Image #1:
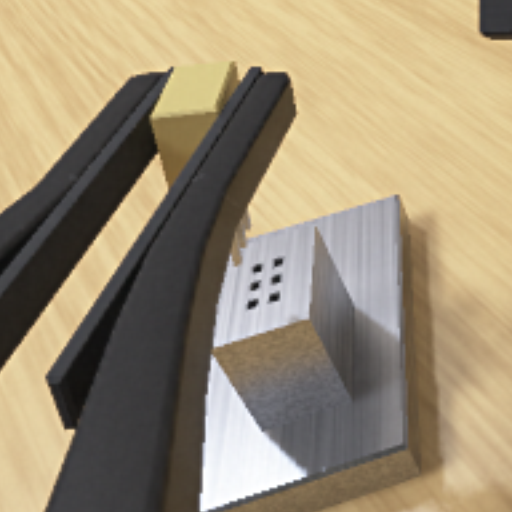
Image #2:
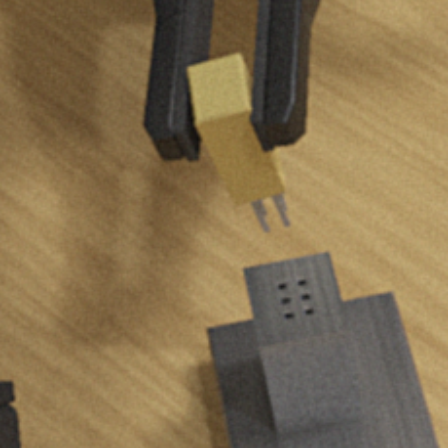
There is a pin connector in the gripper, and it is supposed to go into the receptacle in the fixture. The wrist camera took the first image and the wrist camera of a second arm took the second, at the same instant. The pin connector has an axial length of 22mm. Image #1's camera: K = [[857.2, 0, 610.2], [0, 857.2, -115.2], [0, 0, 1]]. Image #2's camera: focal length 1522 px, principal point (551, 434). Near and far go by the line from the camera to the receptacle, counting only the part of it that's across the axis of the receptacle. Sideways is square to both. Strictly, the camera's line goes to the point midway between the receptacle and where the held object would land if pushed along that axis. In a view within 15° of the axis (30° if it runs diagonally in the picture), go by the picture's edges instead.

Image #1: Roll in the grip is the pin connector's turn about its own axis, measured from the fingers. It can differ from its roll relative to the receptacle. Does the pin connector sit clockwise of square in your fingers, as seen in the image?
No
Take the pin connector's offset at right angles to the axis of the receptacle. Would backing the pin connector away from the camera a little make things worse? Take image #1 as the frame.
No
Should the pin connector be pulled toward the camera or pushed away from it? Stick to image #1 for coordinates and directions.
pushed
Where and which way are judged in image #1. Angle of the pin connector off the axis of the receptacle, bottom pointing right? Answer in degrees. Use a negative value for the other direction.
-11
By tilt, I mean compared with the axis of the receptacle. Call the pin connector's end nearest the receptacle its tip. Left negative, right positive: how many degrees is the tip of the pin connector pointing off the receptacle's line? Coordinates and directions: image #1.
-11°
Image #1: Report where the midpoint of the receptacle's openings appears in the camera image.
(265, 282)
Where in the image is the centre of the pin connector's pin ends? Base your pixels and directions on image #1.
(230, 247)
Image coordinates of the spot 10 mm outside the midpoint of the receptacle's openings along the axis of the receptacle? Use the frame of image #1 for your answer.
(236, 227)
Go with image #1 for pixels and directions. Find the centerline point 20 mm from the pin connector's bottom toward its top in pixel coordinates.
(197, 98)
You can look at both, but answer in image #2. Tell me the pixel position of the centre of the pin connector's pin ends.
(274, 211)
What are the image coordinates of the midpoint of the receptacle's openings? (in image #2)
(295, 298)
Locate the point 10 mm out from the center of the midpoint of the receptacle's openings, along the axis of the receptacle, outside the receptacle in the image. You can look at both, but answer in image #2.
(284, 241)
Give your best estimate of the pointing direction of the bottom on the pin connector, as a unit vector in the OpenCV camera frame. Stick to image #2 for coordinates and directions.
[0.13, 0.50, 0.86]
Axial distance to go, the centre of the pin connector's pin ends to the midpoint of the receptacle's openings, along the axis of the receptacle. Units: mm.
11.3 mm
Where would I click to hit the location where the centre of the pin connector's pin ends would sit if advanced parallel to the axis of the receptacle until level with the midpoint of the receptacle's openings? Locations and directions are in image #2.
(286, 276)
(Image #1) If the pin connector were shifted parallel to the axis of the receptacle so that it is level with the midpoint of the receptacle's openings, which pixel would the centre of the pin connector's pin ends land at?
(266, 309)
